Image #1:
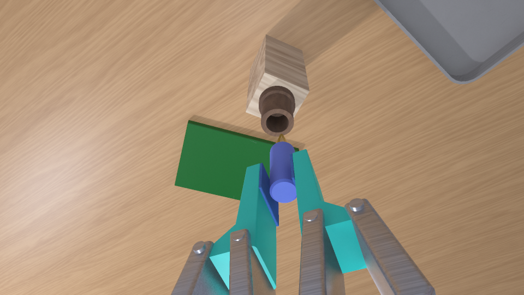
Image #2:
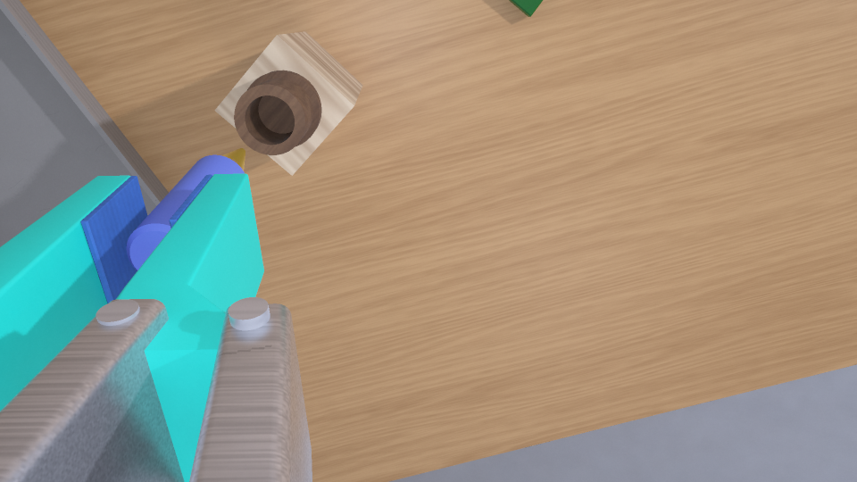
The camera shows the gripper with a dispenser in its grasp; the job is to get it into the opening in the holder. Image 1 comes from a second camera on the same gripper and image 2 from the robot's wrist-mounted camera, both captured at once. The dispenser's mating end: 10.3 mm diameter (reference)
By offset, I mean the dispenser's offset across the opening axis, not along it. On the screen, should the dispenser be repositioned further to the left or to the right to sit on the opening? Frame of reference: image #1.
It should be repositioned further to the left.

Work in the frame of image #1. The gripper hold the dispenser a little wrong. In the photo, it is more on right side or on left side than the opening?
Right side

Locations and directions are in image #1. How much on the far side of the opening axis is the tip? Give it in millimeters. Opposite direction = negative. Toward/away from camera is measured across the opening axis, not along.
-5.7

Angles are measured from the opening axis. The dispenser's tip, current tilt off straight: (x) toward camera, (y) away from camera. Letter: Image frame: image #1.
y

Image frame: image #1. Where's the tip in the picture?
[281, 135]

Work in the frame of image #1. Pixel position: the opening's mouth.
[277, 123]

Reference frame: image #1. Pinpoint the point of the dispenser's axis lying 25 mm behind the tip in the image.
[282, 156]

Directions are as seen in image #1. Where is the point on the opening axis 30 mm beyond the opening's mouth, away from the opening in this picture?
[278, 151]

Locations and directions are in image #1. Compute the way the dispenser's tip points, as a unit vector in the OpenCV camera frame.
[0.03, -0.48, 0.88]

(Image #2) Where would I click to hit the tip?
[241, 151]

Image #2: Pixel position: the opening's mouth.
[269, 120]

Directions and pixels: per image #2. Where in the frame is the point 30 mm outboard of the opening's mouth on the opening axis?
[247, 139]

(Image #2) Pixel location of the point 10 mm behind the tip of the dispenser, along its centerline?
[231, 165]

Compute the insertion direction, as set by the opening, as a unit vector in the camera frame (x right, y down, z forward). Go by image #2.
[-0.06, -0.35, 0.93]

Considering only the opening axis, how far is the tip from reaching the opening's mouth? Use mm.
22.0 mm

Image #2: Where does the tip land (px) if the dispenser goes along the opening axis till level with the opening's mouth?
[258, 136]

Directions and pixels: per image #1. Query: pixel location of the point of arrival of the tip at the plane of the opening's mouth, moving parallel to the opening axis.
[280, 115]

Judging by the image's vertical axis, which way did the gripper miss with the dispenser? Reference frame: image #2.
Down

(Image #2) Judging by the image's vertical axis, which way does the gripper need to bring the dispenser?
Up
